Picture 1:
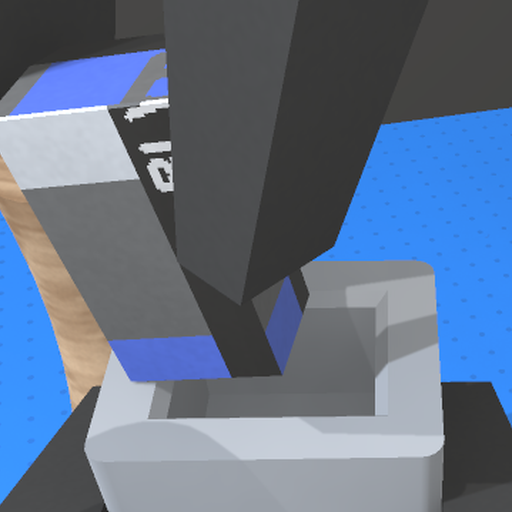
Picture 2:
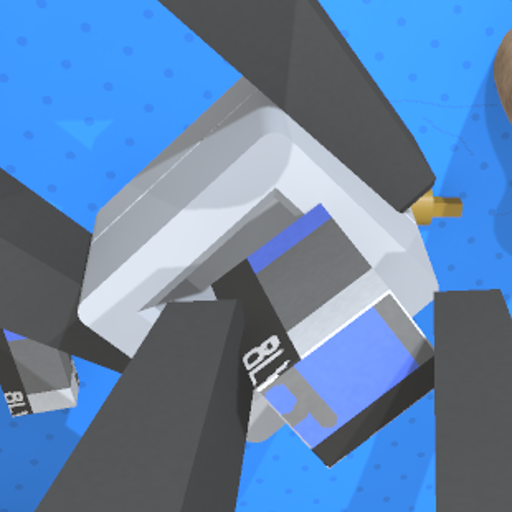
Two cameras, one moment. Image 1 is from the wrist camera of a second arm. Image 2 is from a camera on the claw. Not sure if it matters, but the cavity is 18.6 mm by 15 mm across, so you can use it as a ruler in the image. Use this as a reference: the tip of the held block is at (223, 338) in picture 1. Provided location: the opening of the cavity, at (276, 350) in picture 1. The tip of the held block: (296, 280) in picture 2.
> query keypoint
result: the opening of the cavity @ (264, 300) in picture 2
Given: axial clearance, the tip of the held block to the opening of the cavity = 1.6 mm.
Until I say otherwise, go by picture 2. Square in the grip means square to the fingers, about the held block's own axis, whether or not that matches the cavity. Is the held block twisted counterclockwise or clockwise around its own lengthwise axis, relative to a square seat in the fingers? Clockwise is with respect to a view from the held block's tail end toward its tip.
counterclockwise
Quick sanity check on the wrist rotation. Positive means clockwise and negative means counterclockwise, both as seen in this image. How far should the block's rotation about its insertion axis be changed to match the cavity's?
-9°
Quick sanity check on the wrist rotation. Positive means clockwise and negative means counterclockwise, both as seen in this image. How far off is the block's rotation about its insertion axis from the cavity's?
9°
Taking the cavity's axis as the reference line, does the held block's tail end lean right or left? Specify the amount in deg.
right, 9°
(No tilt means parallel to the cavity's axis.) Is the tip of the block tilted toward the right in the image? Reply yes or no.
no
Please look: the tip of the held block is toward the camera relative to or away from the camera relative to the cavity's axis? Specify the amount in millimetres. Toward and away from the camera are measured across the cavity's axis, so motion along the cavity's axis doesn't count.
toward, 3 mm
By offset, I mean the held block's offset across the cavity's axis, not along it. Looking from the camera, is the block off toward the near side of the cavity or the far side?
Near side
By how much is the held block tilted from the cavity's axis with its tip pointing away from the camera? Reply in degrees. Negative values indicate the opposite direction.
6
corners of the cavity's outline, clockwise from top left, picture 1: (187, 299), (375, 297), (374, 406), (163, 409)
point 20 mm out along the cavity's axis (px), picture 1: (249, 161)
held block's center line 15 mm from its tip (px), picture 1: (160, 201)
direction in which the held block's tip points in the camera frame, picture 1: [0.18, 0.68, 0.72]
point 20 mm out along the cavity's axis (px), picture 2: (273, 401)
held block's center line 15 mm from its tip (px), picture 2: (329, 334)
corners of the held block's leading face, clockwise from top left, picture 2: (210, 284), (320, 202), (376, 276), (273, 354)
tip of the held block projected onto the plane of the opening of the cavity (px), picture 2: (295, 273)
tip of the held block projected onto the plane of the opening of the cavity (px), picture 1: (225, 351)
